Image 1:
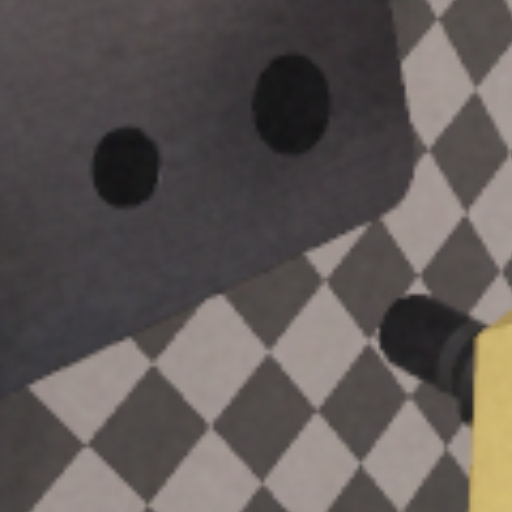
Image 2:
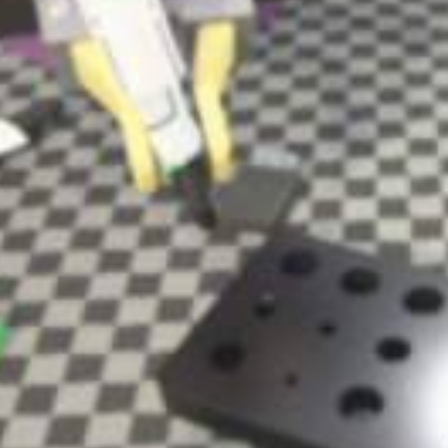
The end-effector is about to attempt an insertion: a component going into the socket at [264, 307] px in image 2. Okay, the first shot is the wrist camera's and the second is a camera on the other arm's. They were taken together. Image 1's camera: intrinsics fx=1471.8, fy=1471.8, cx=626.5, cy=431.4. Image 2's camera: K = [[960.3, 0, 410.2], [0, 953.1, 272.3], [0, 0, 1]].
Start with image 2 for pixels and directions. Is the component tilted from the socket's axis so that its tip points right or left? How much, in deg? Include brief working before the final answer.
Tip at (209, 225)
50 mm back along its center line: (133, 37)
If it were straight, that would be at (170, 45)
The difference has a component of 35.6 px left
At about 4.89 px/mm, that's 35.6 / 4.89 = 7.3 mm
Its rear end leans asin(7.3 / 50) = 8° that way, so its tip points right
=> right, 8°

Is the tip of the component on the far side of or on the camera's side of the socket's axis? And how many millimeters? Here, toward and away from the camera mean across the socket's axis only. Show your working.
Image 2: tip at (209, 225), socket at (264, 307)
Image 1: tip at (402, 325), socket at (128, 168)
Let g be the gap along the axis, d the offset away from image 2's camera, and s the offset to the right in image 2
s ≈ -9.5 mm
In image 2 it looks 22.4 mm out along the axis: 0.7 g + 0.71 d + 0.02 s = 22.4
In image 1 it looks 7.9 mm across the axis (down is positive): 0.92 d - 0.39 s = 7.9
Solving: g = 27.6 mm, d = 4.6 mm
=> far side, 4.6 mm

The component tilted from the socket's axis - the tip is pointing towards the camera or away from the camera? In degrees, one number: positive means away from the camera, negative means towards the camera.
-8
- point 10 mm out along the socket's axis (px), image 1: (203, 183)
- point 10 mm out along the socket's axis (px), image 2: (260, 281)
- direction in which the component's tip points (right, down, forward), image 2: [0.19, 0.77, 0.61]
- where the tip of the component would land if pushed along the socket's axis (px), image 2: (226, 303)
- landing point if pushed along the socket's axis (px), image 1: (180, 269)

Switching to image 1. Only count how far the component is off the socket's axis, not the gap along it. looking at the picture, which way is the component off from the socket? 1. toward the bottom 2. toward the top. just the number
1

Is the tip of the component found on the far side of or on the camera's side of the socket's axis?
far side

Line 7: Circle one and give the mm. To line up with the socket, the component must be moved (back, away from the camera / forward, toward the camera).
Forward, toward the camera, 7.3 mm
